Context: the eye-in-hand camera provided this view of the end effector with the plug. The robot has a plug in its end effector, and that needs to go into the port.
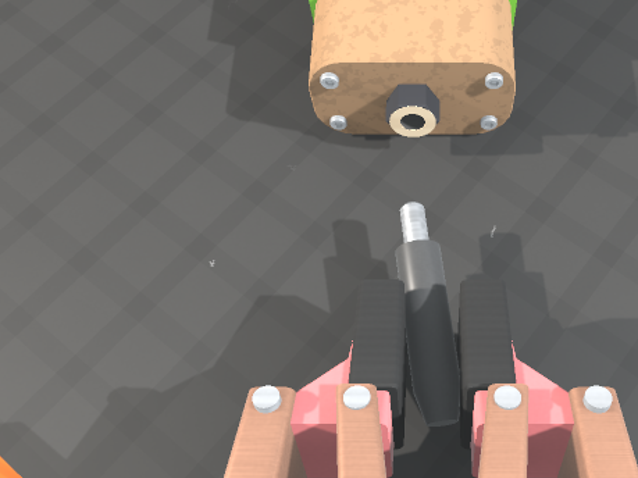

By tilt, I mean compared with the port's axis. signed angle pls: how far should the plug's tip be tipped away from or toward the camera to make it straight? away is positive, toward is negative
+2°
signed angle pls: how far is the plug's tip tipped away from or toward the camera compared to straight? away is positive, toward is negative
-2°
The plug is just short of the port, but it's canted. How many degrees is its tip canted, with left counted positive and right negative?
+8°
